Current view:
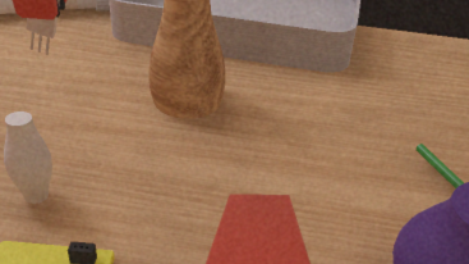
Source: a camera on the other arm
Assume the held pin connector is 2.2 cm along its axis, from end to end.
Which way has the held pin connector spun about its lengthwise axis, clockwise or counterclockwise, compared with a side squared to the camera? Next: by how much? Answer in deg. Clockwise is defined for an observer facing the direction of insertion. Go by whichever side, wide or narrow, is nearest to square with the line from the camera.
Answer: Unclear from this view: somewhere between 39° clockwise and 8° clockwise. I'd look again from closer, or from another side.
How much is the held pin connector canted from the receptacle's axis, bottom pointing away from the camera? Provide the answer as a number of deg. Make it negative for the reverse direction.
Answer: 10
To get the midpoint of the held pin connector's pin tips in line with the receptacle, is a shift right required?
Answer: Yes
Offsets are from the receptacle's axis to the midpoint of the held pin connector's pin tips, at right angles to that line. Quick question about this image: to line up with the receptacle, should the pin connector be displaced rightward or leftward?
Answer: It should be displaced rightward.
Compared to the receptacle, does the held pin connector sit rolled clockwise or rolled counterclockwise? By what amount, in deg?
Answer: Hard to tell from this view: somewhere between 18° clockwise and 13° counterclockwise. I'd look again from closer, or from another side.
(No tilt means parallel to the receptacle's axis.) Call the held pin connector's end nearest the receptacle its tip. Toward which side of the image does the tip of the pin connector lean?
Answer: Left
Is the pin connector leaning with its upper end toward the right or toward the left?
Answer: Its upper end is leaning toward the right.
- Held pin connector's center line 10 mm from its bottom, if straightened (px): (33, 22)
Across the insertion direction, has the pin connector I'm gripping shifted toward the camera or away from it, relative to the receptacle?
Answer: It has shifted away from the camera.
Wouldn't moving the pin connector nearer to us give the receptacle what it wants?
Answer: Yes
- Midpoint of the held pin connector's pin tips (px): (39, 51)
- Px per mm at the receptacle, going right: 2.3
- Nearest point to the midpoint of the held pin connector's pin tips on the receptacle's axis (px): (47, 55)
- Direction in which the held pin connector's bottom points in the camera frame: [-0.32, 0.62, 0.71]
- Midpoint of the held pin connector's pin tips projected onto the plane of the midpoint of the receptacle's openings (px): (74, 243)
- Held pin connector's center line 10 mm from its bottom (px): (41, 25)
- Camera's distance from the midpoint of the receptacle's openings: 26.5 cm
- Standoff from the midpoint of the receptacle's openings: 90.4 mm
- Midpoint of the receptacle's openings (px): (81, 246)
